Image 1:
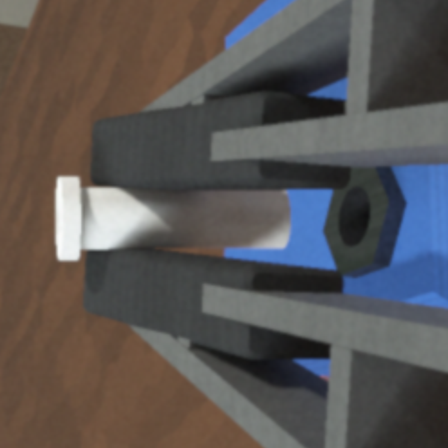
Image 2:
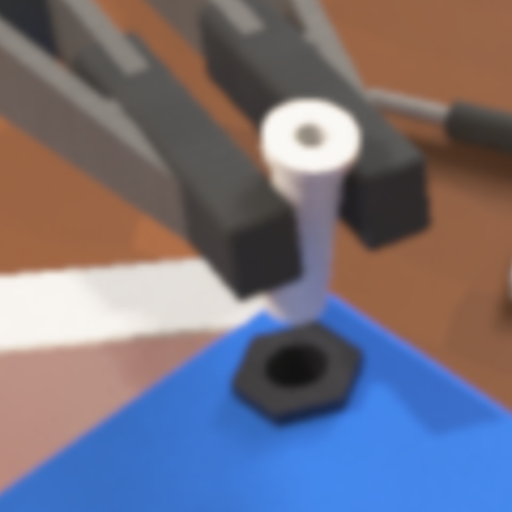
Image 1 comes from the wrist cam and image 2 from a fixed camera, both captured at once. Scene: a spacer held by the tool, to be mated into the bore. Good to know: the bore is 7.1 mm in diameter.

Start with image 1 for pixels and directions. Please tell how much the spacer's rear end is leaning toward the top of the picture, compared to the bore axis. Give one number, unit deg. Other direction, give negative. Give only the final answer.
-7.0
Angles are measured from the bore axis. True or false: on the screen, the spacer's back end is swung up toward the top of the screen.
False
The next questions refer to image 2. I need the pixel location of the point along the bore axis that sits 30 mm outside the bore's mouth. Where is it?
(258, 153)
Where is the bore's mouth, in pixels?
(296, 365)
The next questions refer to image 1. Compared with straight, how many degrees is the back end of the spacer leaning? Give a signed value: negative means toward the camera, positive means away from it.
+11.0°
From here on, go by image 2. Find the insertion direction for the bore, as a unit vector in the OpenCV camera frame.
[0.03, 0.75, 0.66]
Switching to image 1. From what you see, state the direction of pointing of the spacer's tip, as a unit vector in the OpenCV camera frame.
[0.99, 0.00, 0.11]
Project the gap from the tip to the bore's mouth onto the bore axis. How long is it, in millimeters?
9 mm
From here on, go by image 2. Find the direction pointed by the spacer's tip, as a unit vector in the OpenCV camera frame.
[-0.17, 0.67, 0.72]
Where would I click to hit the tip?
(294, 298)
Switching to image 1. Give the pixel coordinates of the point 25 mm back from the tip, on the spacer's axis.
(60, 218)
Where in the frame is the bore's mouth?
(354, 216)
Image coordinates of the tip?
(282, 218)
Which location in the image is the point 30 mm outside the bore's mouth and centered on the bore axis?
(107, 185)
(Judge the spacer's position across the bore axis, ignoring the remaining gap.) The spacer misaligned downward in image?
Yes
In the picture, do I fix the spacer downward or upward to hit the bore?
Fix it upward in the picture.
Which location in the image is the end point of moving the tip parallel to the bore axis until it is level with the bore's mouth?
(353, 226)
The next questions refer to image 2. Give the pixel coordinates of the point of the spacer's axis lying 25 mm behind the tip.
(310, 136)
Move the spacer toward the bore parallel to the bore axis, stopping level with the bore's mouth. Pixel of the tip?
(305, 360)
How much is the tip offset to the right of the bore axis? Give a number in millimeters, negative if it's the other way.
1
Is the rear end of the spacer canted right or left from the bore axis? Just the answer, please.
Right
